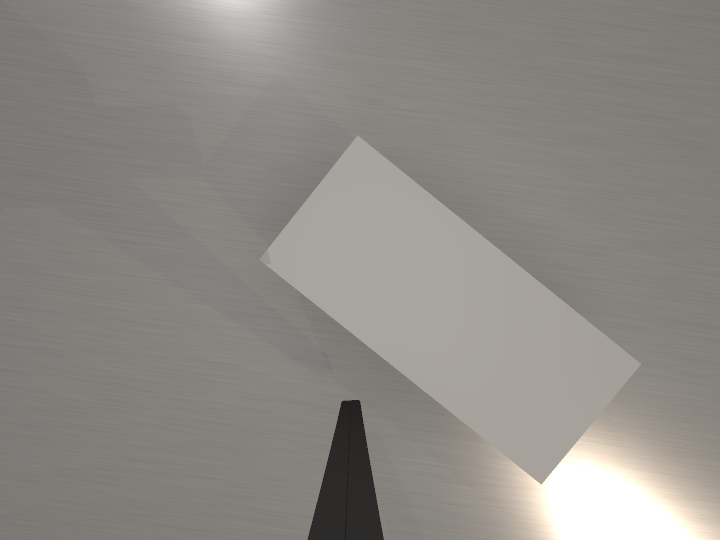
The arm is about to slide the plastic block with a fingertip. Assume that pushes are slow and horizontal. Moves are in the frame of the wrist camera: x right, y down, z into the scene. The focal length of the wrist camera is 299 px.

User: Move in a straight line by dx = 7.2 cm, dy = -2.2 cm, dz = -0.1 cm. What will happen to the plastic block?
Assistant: It slides, and turns counterclockwise by about 30° (seen from above).
